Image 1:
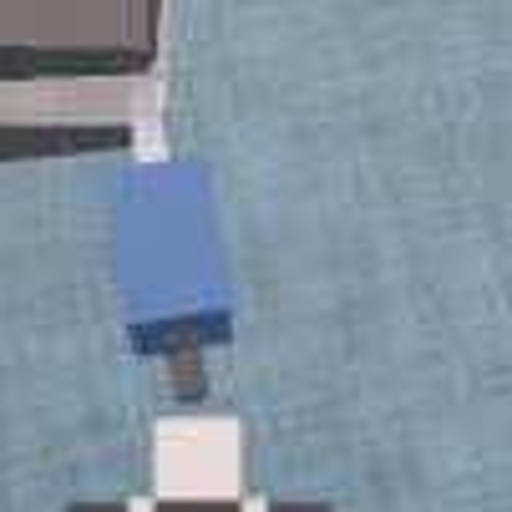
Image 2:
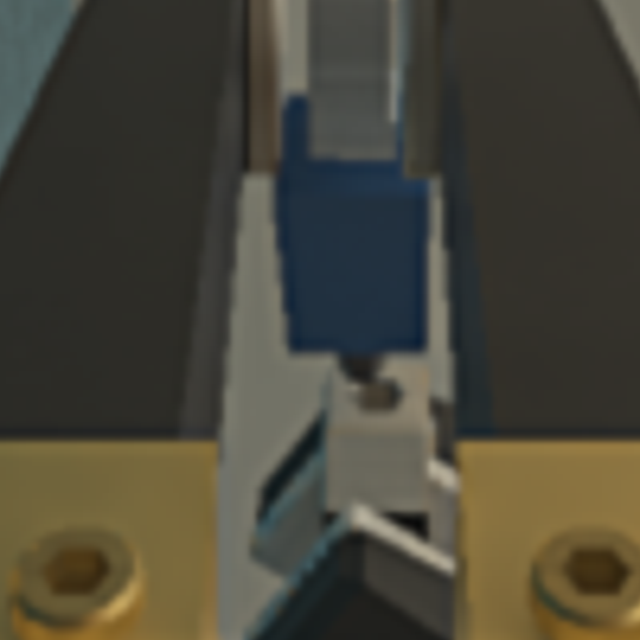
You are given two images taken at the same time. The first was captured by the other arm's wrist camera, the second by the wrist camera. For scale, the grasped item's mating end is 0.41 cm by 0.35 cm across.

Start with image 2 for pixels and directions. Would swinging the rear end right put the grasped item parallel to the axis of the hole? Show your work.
Tip at (361, 366)
30 mm back along its center line: (351, 56)
If it were straight, that would be at (366, 17)
The difference has a component of 14.0 px left
At about 13.38 px/mm, that's 14.0 / 13.38 = 1.0 mm
Its rear end leans asin(1.0 / 30) = 2° that way, so its tip points right
Answer: Yes

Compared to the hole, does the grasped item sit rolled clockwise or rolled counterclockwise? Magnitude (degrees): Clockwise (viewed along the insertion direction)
Unclear from this view: somewhere between 22° clockwise and 7° counterclockwise. I'd look again from closer, or from another side.

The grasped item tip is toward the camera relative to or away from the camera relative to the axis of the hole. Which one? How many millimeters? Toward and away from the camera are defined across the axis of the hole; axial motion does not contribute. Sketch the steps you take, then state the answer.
Image 2: tip at (361, 366), hole at (377, 395)
Image 1: tip at (191, 398), hole at (197, 427)
Let g be the gap along the axis, d the offset away from image 2's camera, and s the offset to the right in image 2
s ≈ -1.2 mm
In image 2 it looks 2.0 mm out along the axis: 0.78 g + 0.62 d = 2.0
In image 1 it looks -0.5 mm across the axis (right is positive): 1.0 d - 0.02 s = -0.5
Solving: g = 3.0 mm, d = -0.5 mm
Answer: Toward, 0.5 mm

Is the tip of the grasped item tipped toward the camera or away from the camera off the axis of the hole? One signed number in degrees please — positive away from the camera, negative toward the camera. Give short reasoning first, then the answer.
If it were straight, the grasped item would be seen about 52° from end-on
It's seen about 43° from end-on
Its rear end leans 52 - 43 = 9° toward the camera, so its tip points away from the camera
Answer: 9

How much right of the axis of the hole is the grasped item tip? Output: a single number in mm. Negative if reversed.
-1.2

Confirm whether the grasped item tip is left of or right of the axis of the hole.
Left
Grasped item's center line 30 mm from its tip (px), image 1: (145, 113)
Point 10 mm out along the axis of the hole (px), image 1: (197, 322)
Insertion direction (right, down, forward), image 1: [0.00, 0.92, -0.40]
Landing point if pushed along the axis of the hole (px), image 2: (361, 399)
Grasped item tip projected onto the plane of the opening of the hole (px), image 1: (191, 430)
